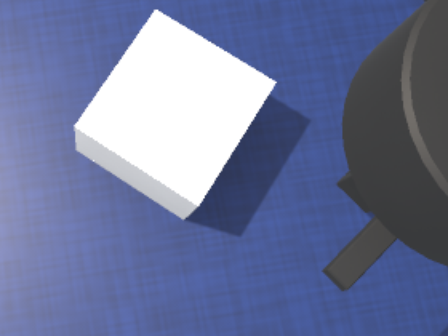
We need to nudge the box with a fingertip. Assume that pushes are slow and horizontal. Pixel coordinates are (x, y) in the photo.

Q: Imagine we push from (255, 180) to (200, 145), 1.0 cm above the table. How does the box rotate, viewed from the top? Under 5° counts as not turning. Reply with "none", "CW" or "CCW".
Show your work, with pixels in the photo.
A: In the photo, it goes mostly left.
The center of mass is at (170, 118). Projected to the push's height, it's at (167, 125).
The push's line passes through the center of mass.
Pushing left, through the center of mass, slides it with almost no turn.
Answer: none
